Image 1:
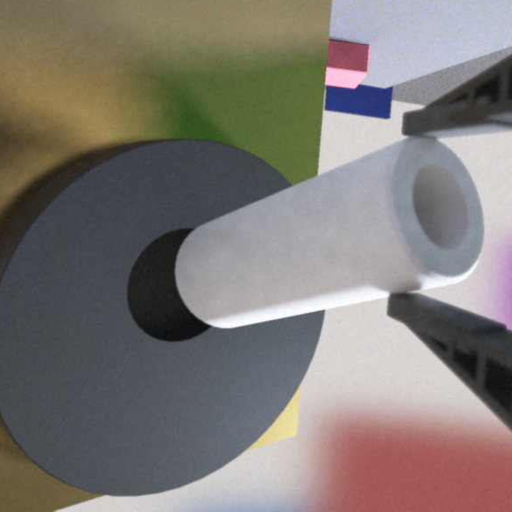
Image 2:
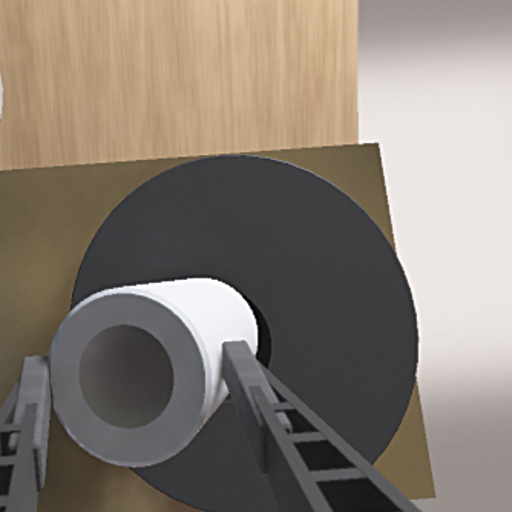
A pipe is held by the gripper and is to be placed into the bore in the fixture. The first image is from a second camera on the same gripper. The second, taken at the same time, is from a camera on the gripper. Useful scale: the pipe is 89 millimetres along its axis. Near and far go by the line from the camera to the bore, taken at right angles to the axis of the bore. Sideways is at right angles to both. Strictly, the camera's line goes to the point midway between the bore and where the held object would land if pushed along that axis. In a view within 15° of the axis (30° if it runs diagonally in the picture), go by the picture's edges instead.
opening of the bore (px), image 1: (184, 284)

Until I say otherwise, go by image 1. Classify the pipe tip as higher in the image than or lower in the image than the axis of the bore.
higher
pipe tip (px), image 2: (202, 333)

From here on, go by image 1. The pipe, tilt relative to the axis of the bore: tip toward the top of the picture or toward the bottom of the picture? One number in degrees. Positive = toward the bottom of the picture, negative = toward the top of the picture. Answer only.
+17.0

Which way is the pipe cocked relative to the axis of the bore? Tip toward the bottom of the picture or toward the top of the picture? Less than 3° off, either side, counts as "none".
down
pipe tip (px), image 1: (226, 272)
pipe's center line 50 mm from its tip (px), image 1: (327, 241)
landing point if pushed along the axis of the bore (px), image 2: (195, 330)
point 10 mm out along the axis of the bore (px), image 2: (220, 346)

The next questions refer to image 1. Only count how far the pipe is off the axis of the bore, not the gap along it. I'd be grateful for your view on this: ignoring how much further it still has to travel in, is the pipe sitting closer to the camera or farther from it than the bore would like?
farther

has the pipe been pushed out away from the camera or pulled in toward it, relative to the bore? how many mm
pushed out away from the camera, 2.7 mm
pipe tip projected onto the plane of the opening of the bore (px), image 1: (199, 265)
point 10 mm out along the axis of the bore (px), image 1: (200, 289)
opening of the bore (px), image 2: (215, 343)

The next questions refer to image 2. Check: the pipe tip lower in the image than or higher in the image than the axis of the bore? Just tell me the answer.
higher
